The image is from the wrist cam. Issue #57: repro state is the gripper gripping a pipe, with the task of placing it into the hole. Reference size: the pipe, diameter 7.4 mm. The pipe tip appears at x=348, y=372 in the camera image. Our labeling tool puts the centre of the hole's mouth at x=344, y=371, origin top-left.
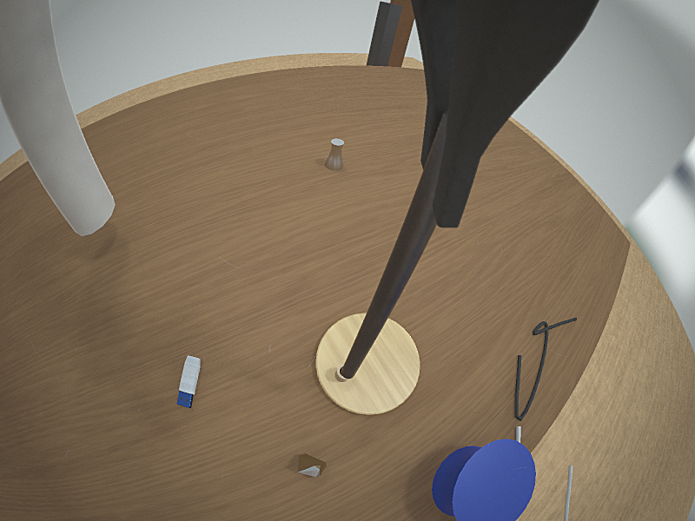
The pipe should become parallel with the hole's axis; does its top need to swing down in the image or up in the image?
Down

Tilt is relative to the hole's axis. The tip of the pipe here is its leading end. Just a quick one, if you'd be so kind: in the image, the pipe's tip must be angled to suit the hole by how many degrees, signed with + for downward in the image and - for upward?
-9°

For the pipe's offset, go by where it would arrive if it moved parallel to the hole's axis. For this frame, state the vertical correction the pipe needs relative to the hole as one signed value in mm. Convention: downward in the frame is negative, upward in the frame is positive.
+12 mm

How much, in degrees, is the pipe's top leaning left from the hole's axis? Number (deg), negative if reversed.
-1
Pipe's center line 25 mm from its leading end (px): x=357, y=354
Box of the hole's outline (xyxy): [339, 366, 350, 376]
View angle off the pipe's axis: 21°
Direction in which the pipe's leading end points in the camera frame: [-0.17, 0.67, 0.72]
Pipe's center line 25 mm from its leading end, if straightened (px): x=356, y=362
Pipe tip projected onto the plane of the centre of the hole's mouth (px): x=335, y=386
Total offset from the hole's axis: 13 mm
